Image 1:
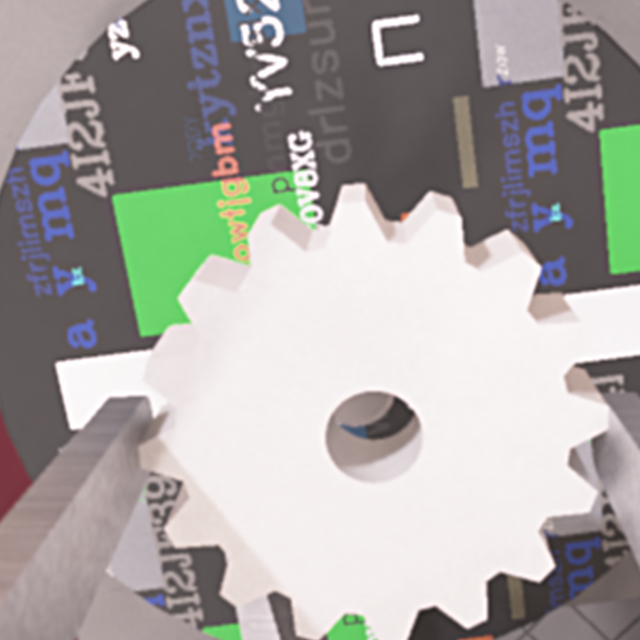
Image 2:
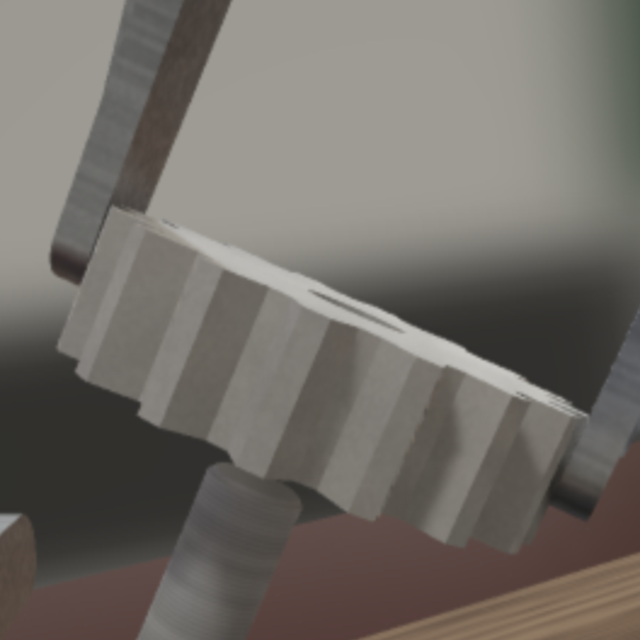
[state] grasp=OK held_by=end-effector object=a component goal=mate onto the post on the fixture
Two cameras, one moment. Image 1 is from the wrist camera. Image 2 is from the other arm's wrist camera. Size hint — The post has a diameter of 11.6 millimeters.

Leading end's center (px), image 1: [373, 397]
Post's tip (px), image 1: [354, 389]
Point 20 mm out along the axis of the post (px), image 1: [351, 438]
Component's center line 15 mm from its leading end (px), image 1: [374, 435]
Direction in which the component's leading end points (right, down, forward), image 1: [-0.03, -0.29, 0.96]
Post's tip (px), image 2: [258, 481]
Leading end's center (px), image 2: [302, 440]
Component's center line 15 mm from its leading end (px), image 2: [354, 318]
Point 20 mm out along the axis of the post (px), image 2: [326, 319]
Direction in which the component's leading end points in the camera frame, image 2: [-0.41, 0.90, 0.16]
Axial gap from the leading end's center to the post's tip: 6.3 mm
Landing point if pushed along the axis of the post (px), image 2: [281, 490]
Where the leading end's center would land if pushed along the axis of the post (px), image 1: [373, 383]
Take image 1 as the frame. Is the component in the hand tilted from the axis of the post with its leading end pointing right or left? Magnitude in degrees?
0 deg
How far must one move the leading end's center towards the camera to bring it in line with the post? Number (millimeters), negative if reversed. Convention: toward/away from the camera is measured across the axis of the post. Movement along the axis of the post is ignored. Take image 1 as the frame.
-0.9
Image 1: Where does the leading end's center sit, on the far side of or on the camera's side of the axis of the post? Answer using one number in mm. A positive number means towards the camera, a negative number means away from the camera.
0.9
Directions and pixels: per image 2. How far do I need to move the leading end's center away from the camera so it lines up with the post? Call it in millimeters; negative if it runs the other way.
-0.2
